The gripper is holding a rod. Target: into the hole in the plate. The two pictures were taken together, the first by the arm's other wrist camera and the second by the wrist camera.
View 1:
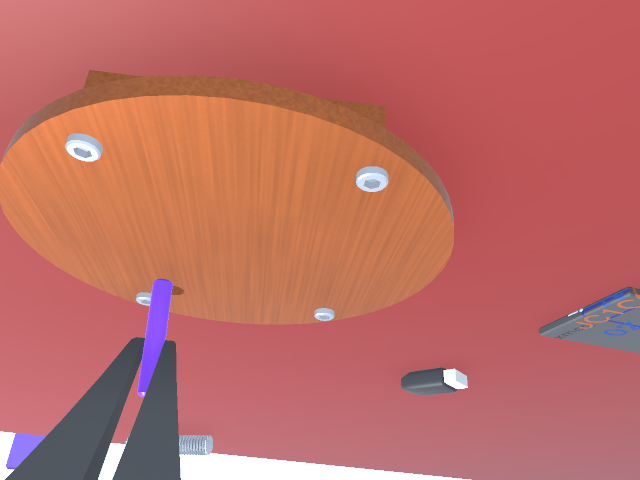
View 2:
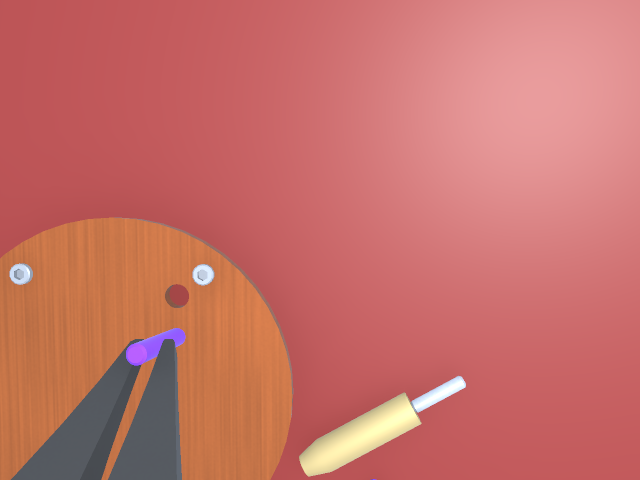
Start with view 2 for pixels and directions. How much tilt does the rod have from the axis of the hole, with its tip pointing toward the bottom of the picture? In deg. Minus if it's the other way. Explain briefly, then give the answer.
Tip at (177, 336)
30 mm back along its center line: (136, 354)
If it were straight, that would be at (141, 365)
The difference has a component of 10.4 px toward the top of the picture
At about 4.17 px/mm, that's 10.4 / 4.17 = 2.5 mm
Its back end leans asin(2.5 / 30) = 5° that way, so its tip points toward the bottom of the picture
Answer: 5

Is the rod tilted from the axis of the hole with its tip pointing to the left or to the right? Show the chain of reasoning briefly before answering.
Tip at (177, 336)
30 mm back along its center line: (136, 354)
If it were straight, that would be at (141, 365)
The difference has a component of 5.2 px to the left
At about 4.2 px/mm, that's 5.2 / 4.2 = 1.2 mm
Its back end leans asin(1.2 / 30) = 2° that way, so its tip points to the right
Answer: right

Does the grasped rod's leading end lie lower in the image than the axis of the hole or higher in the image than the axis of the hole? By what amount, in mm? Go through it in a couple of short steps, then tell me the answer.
Tip at (177, 336), hole at (177, 296)
Gap along the axis ≈ 2.3 mm
Pushed straight in, it lands at (179, 334)
Its miss has a component of 38.6 px toward the bottom of the picture
Scale that way ≈ 3.35 px/mm
Offset = 38.6 / 3.35 = 11.5 mm
Answer: lower, 11.5 mm
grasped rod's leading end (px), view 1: (163, 281)
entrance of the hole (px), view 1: (172, 290)
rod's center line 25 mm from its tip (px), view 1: (150, 374)
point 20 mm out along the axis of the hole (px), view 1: (159, 356)
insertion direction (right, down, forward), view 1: [0.05, -0.88, 0.48]
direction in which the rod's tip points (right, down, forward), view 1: [0.01, -0.92, 0.40]
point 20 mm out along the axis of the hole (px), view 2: (155, 307)
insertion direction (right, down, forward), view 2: [0.02, -0.06, 1.00]
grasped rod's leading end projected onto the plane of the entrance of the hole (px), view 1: (164, 273)
